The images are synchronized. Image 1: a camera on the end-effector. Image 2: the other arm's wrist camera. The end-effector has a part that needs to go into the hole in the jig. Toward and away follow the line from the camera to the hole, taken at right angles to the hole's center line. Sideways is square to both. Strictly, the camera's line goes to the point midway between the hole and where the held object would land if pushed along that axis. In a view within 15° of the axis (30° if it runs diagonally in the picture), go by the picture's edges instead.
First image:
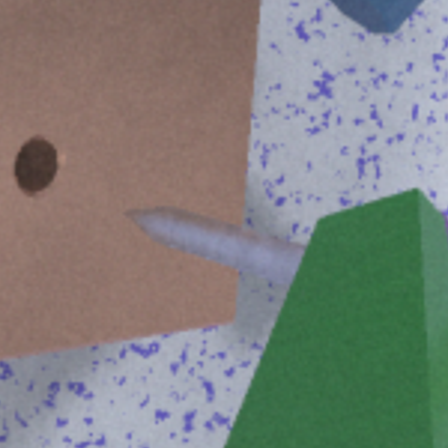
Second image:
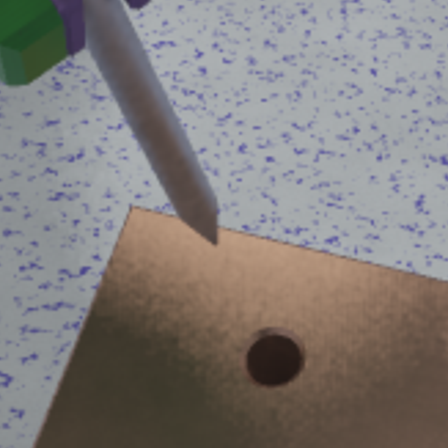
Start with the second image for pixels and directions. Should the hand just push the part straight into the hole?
Not yet. Swing the part's tail end 3° to the right and 3° nearer to the camera, pivoting on its tip. Shift the part 1 mm to the right and 4 mm nearer to the camera. Then push it straight in.
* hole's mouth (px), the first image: (40, 166)
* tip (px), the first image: (126, 212)
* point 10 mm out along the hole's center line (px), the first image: (99, 176)
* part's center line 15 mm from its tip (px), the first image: (228, 244)
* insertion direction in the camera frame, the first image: [-0.80, -0.03, 0.60]
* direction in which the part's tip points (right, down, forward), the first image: [-0.79, -0.10, 0.61]
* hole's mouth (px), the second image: (272, 357)
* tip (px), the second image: (215, 243)
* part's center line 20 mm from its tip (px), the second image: (144, 104)
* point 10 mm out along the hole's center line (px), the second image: (252, 309)
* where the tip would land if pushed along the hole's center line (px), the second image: (253, 332)
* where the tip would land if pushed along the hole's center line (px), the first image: (21, 192)
